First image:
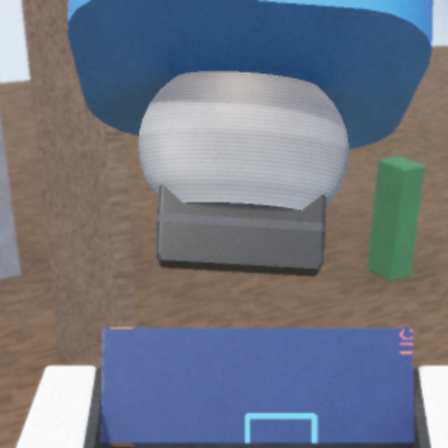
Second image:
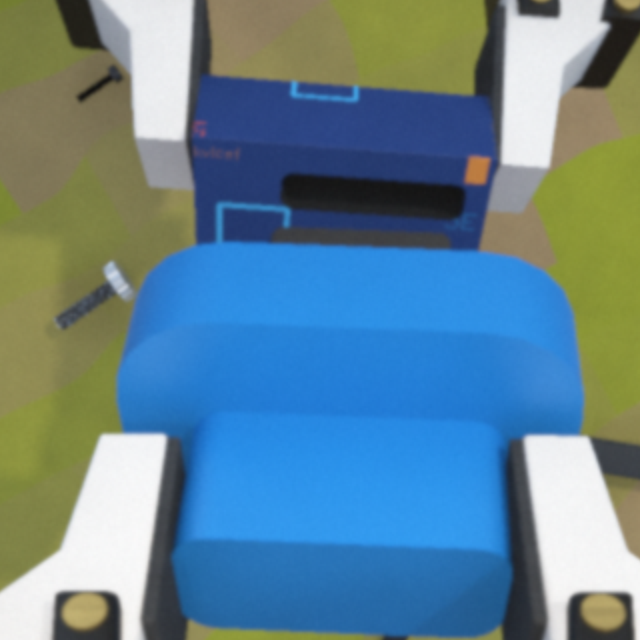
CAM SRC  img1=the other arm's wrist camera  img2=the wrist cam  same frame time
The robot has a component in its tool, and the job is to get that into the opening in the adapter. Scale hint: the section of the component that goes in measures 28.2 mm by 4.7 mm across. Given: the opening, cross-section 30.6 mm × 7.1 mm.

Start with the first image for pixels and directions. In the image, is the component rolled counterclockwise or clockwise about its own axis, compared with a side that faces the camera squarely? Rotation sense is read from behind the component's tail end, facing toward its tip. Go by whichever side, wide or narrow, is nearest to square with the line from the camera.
Counterclockwise
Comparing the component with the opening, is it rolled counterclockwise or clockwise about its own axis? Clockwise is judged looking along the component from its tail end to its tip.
Counterclockwise
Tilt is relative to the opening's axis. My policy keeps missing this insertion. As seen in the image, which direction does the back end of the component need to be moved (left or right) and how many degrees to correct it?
Left, 2.3 degrees
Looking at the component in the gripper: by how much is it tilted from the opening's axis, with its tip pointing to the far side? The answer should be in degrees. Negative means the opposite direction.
0.7
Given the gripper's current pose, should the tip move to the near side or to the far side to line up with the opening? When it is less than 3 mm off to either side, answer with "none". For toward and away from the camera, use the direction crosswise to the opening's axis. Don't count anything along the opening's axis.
none
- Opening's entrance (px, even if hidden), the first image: [226, 341]
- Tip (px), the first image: [239, 268]
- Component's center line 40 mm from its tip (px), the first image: [249, 43]
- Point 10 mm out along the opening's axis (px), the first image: [227, 283]
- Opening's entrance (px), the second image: [373, 197]
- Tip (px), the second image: [361, 241]
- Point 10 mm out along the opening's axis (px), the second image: [373, 235]
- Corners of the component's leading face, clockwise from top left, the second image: [275, 226], [447, 233], [444, 256], [276, 249]
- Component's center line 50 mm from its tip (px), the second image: [347, 479]
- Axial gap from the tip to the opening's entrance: 12.4 mm
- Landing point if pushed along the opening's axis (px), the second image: [360, 194]
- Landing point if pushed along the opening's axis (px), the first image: [239, 340]
